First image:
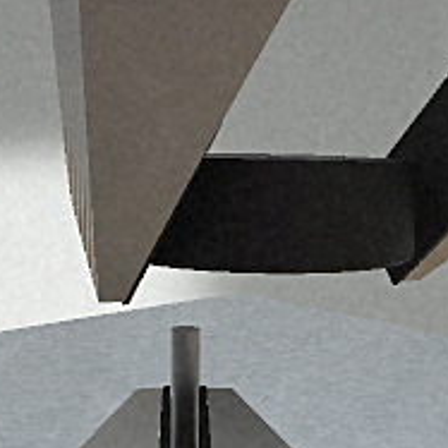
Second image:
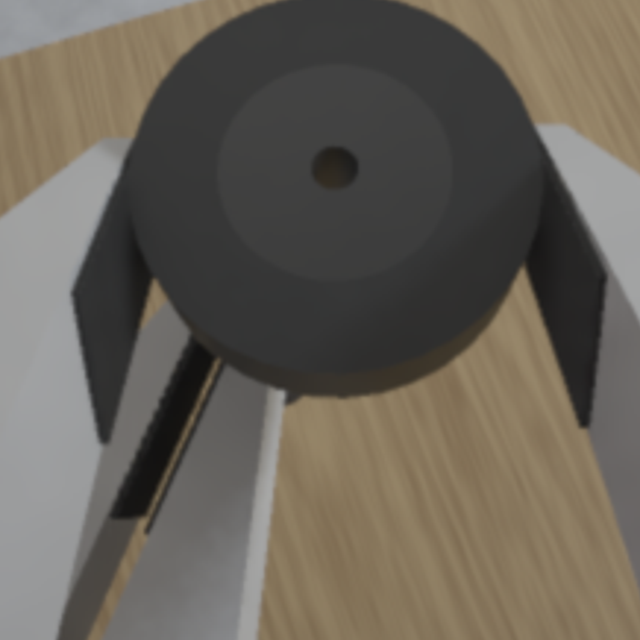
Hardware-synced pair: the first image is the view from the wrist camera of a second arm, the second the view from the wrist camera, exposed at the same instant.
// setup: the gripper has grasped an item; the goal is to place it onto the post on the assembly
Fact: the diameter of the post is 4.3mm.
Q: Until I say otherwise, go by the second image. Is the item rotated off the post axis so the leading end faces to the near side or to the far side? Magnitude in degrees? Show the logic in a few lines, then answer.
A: Leading end at (337, 215)
10 mm back along its center line: (335, 183)
If it were straight, that would be at (336, 183)
The difference has a component of 0.2 px to the far side
At about 8.16 px/mm, that's 0.2 / 8.16 = 0.0 mm
Its upper end leans asin(0.0 / 10) = 0° that way
Answer: 0 degrees

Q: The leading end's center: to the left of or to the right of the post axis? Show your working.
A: Leading end at (337, 215), post at (238, 254)
Gap along the axis ≈ 10.8 mm
Pushed straight on, it lands at (338, 244)
Its miss has a component of 100.0 px right
Scale that way ≈ 7.59 px/mm
Offset = 100.0 / 7.59 = 13.2 mm
Answer: right

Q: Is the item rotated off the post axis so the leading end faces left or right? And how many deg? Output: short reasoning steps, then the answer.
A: Leading end at (337, 215)
10 mm back along its center line: (335, 183)
If it were straight, that would be at (336, 183)
The difference has a component of 0.5 px left
At about 8.82 px/mm, that's 0.5 / 8.82 = 0.1 mm
Its upper end leans asin(0.1 / 10) = 1° that way, so its leading end points right
Answer: right, 1 degree

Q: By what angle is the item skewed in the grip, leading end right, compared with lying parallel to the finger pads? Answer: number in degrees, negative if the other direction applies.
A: 0

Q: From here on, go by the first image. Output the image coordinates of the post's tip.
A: (185, 329)

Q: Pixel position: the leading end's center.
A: (262, 251)

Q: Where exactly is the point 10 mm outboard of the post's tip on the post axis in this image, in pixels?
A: (186, 261)

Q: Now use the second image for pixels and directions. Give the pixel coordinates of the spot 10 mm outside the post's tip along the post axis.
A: (230, 227)

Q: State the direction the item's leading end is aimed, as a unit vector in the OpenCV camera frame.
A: [-0.01, 0.46, 0.89]

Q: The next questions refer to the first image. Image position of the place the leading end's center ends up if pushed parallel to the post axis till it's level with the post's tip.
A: (260, 320)

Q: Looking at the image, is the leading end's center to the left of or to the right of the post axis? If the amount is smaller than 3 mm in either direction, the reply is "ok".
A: right

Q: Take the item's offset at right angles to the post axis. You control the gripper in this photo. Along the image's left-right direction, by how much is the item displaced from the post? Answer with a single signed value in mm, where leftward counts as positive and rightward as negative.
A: -11.2 mm

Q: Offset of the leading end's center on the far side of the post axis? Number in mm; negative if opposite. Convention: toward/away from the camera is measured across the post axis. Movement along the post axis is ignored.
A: 7.0

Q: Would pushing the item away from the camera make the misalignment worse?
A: Yes
